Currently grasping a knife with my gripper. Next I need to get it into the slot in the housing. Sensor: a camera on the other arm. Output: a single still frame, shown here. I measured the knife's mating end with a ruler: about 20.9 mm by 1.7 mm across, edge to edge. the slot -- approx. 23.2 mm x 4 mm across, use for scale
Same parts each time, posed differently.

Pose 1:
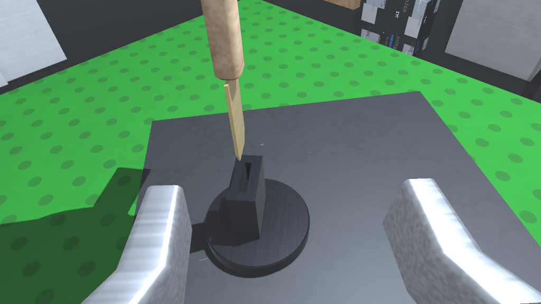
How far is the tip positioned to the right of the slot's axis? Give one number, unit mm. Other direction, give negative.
0.0
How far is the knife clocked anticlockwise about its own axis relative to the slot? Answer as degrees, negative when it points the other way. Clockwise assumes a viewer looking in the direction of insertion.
0
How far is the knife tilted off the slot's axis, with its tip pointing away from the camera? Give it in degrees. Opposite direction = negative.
0
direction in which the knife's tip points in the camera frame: [0.04, 0.70, 0.71]
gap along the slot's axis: 20.6 mm

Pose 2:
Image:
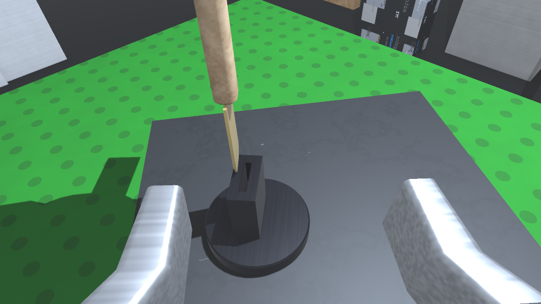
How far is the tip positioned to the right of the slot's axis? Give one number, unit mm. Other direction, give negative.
-3.7
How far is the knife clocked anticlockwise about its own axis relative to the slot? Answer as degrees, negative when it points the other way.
6
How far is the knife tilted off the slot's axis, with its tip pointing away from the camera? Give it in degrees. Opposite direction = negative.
0
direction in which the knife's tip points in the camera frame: [0.04, 0.70, 0.71]
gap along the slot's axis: 0.5 mm

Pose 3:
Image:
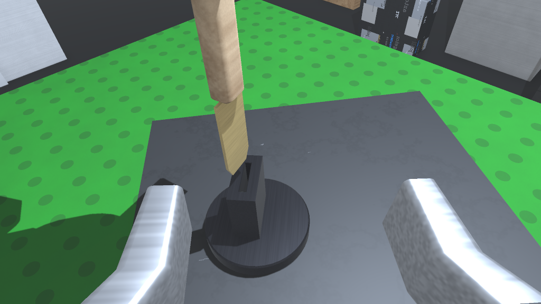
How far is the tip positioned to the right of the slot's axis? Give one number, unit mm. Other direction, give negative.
-2.8
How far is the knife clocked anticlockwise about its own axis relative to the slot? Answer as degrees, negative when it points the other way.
-23
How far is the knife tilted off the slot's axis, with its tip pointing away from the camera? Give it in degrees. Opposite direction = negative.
1
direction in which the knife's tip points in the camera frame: [0.04, 0.69, 0.72]
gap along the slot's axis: 11.1 mm
